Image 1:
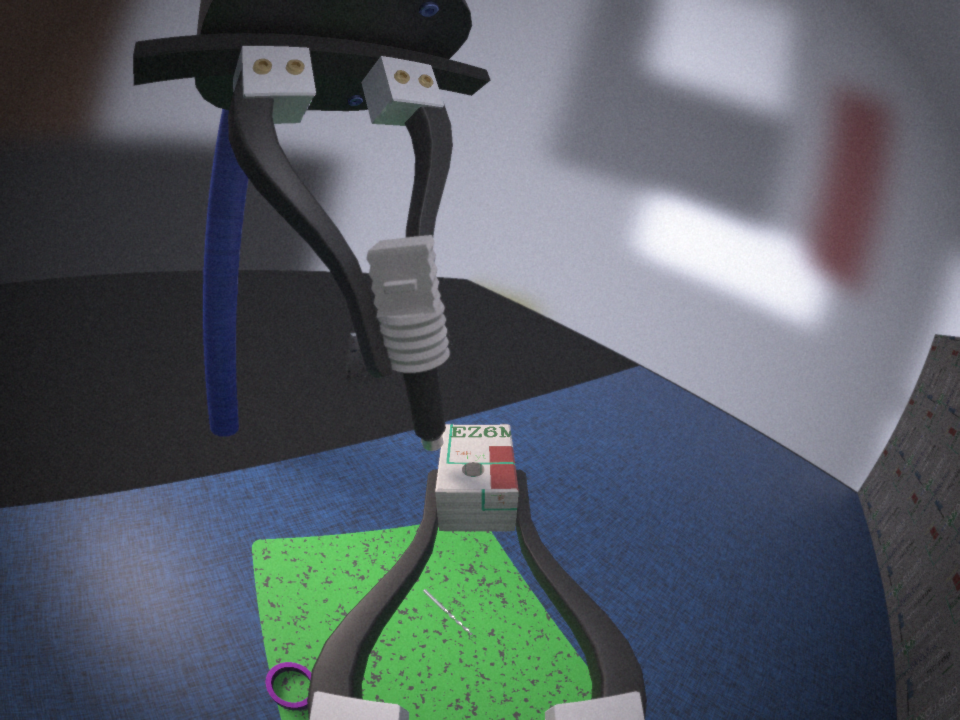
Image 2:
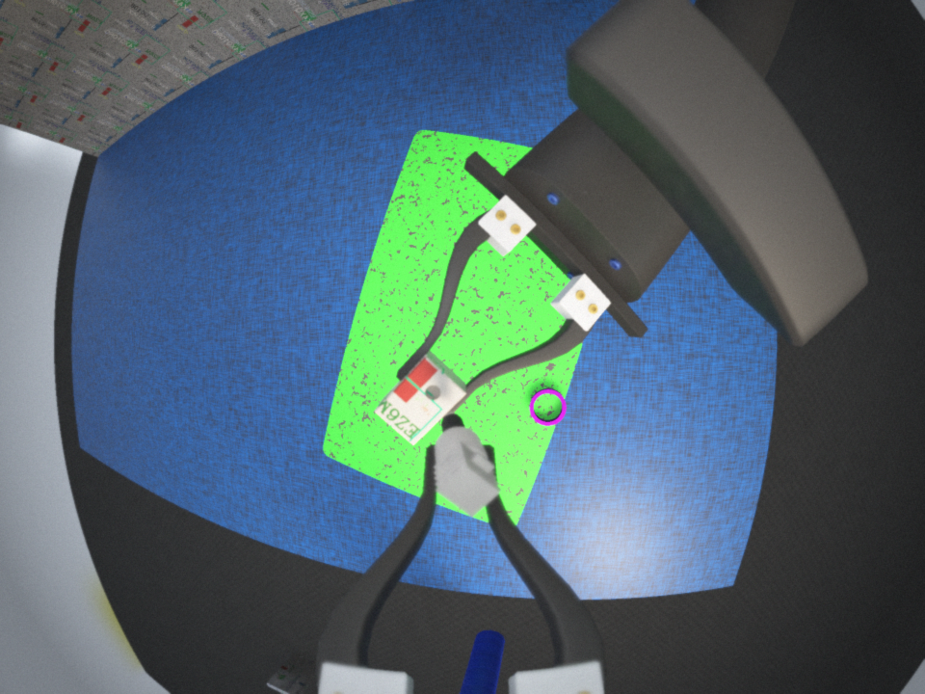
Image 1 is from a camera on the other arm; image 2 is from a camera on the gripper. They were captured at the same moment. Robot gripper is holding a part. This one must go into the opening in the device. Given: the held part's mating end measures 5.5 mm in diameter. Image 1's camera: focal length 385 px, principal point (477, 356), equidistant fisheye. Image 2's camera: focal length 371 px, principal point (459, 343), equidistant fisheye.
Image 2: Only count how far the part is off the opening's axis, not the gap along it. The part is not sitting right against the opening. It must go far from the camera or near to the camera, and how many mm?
Near to the camera, by 6.5 mm.
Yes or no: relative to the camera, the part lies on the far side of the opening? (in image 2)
Yes
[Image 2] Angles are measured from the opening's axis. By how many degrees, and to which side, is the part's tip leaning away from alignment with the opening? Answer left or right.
6.0 degrees, left
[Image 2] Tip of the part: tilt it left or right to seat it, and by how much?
Right by 6.0°
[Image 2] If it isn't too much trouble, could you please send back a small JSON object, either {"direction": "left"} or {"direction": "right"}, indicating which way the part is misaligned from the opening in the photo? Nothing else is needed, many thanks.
{"direction": "right"}
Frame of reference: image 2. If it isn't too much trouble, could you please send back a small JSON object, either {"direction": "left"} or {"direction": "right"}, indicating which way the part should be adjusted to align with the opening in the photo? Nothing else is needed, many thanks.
{"direction": "left"}
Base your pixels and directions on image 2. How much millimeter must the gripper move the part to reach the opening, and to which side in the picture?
8.0 mm to the left
